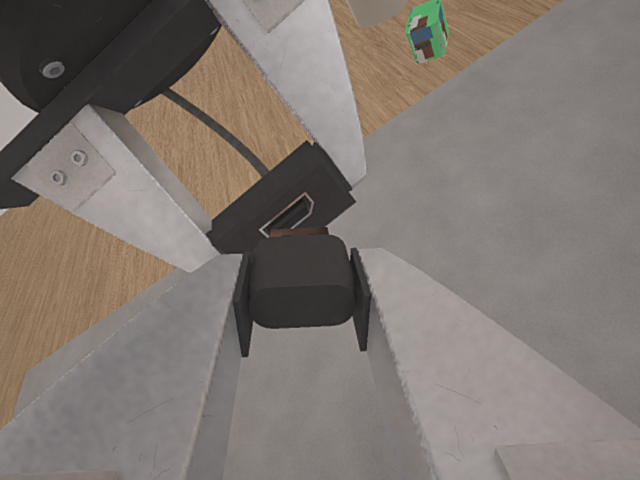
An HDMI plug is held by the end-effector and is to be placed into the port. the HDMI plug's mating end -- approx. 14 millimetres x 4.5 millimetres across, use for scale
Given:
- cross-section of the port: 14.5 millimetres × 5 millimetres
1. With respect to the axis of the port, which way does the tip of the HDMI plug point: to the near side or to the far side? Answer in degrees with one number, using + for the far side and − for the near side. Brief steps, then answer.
If it were straight, the HDMI plug would be seen about 32° from end-on
It's seen about 28° from end-on
Its tail end leans 32 - 28 = 4° to the near side, so its tip points to the far side
Final answer: 4
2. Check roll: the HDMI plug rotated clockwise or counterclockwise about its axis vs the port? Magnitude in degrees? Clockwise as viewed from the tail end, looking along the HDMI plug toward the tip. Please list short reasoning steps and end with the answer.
Across its tip, its midline runs from (271, 236) to (327, 234)
Matched to the port, that would run from (278, 250) to (322, 220)
So it's rolled about 36° clockwise
Final answer: Clockwise, 36°
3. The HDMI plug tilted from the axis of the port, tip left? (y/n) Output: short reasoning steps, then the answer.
Tip at (299, 235)
20 mm back along its center line: (301, 282)
If it were straight, that would be at (320, 283)
The difference has a component of 17.6 px left
At about 4.95 px/mm, that's 17.6 / 4.95 = 3.6 mm
Its tail end leans asin(3.6 / 20) = 10° that way, so its tip points right
Final answer: No
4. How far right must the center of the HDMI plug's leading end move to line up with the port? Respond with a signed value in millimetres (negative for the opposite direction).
-0.7
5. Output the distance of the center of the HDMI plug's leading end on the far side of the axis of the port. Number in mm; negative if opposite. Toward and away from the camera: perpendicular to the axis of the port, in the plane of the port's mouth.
2.2
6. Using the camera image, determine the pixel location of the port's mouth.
(289, 218)
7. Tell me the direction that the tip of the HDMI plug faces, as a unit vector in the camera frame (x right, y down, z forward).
[-0.04, -0.49, 0.87]
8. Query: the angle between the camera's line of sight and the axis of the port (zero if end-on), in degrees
29°
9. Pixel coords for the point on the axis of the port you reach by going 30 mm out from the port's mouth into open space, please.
(318, 287)
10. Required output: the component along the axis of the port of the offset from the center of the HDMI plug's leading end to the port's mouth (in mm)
6.3 mm
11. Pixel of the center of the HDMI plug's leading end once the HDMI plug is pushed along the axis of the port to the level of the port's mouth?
(294, 224)
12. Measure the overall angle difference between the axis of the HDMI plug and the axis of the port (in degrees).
11°
